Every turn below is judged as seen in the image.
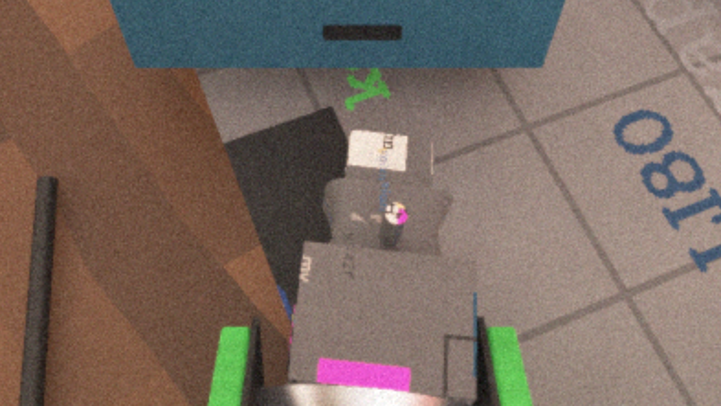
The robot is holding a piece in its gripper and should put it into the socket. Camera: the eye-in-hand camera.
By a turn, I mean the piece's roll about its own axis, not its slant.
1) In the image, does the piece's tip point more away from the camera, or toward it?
away
